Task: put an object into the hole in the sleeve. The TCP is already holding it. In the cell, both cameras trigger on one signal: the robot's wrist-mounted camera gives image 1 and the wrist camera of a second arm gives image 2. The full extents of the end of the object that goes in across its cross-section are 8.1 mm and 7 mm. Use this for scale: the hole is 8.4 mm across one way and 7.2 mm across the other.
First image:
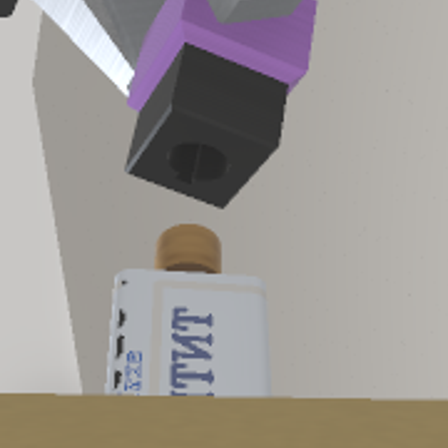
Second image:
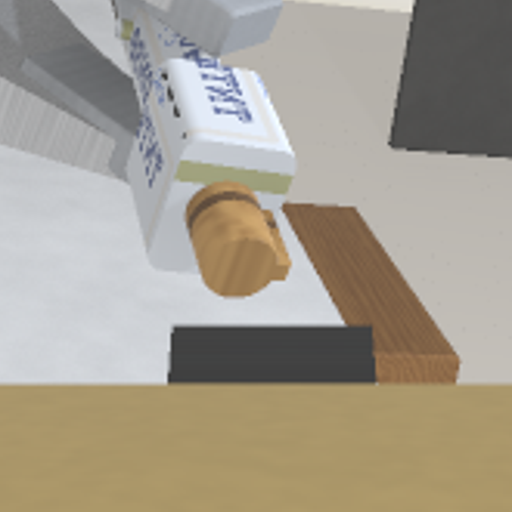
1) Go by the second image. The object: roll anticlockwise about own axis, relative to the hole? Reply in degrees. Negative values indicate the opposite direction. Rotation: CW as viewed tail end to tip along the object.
19
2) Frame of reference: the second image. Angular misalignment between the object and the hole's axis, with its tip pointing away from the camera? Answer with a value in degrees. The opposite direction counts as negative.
-4
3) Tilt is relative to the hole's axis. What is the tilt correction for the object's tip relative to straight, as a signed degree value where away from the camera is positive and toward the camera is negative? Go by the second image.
+4°
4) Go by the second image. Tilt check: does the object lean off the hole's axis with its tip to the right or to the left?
Right
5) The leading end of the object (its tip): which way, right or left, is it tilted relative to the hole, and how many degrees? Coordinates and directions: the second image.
Right, 13°
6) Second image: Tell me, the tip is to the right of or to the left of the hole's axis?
Left
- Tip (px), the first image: (188, 245)
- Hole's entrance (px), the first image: (198, 161)
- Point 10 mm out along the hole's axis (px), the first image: (183, 235)
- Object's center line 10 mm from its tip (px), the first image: (187, 320)
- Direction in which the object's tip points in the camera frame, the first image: [0.01, -0.68, 0.74]
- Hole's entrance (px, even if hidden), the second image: (272, 379)
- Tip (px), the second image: (240, 268)
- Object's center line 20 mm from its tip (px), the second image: (199, 143)
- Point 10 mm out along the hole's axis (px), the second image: (272, 289)
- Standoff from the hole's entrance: 12.6 mm
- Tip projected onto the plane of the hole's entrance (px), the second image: (238, 378)
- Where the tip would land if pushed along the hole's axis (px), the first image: (207, 150)
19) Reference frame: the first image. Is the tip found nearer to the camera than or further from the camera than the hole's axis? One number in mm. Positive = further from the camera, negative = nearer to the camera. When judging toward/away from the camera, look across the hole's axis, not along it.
-2.6
